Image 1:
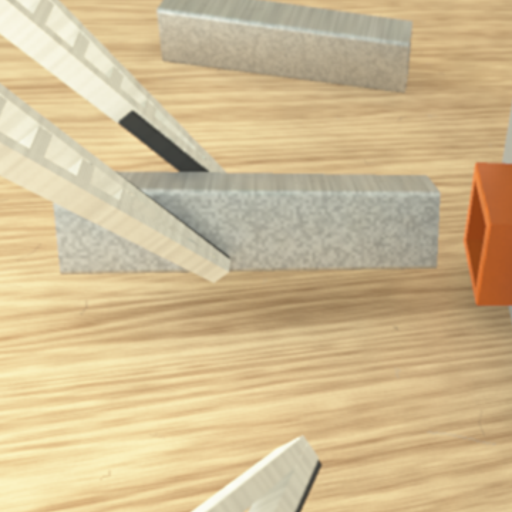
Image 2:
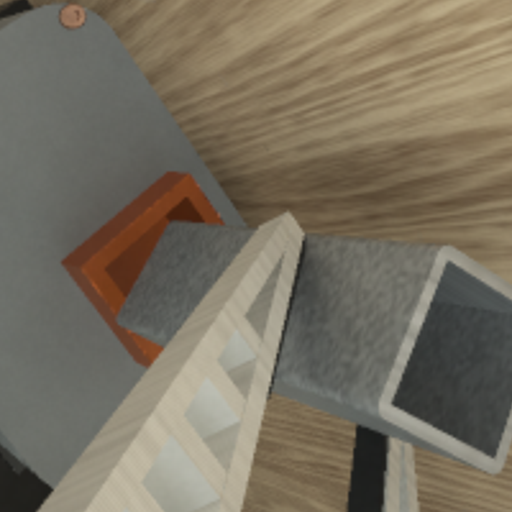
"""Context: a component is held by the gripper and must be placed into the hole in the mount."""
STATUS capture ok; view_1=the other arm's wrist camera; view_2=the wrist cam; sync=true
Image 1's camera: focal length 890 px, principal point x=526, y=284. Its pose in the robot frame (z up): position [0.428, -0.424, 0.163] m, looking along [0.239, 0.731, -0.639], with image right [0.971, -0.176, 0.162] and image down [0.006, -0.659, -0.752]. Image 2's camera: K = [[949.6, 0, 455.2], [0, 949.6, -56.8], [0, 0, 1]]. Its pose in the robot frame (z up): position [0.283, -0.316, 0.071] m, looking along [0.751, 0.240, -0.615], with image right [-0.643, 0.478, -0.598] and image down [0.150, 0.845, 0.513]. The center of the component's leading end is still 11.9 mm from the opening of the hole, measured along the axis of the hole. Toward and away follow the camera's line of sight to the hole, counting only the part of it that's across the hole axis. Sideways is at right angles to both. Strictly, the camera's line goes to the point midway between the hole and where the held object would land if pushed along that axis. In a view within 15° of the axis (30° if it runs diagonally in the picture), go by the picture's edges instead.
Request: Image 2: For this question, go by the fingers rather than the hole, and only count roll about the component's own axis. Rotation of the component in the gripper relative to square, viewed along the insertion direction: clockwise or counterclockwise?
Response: Counterclockwise
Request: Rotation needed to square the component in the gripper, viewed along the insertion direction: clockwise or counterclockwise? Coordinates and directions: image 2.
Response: Clockwise
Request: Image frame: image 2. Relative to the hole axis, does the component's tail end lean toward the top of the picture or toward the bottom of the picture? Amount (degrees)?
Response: 1° up
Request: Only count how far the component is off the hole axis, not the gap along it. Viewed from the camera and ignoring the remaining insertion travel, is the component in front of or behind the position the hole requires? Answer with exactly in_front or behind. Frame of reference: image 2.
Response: in_front
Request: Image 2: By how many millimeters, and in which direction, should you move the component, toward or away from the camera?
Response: 1.8 mm away from the camera
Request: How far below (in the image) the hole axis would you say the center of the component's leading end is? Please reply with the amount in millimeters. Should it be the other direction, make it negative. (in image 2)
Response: 3.1
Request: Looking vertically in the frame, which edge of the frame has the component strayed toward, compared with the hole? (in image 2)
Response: The bottom edge
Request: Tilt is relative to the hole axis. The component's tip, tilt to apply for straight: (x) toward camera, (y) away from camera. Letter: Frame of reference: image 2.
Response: x
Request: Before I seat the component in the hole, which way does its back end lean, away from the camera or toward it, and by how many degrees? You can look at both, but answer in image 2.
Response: Toward the camera, by 3 degrees.
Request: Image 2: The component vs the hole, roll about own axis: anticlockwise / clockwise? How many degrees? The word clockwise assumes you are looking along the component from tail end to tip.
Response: 22° anticlockwise
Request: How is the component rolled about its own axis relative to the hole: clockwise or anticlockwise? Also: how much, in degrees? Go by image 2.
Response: 22° anticlockwise
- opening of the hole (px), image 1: x=475, y=233
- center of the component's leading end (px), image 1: x=431, y=220
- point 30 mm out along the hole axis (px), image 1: x=359, y=231
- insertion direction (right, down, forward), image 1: [0.97, 0.01, 0.24]
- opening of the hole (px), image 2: x=175, y=270
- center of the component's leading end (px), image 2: x=187, y=292
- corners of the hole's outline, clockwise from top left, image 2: x=103, y=268, x=187, y=195, x=240, y=272, x=163, y=348
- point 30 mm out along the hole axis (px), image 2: x=247, y=289
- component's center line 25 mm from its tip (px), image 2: x=246, y=306
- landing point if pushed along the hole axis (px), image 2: x=161, y=284
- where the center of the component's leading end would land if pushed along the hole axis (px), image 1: x=477, y=222
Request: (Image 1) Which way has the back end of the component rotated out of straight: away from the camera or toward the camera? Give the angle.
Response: Toward the camera, 3°
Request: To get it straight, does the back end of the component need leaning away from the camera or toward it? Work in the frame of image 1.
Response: Away from the camera
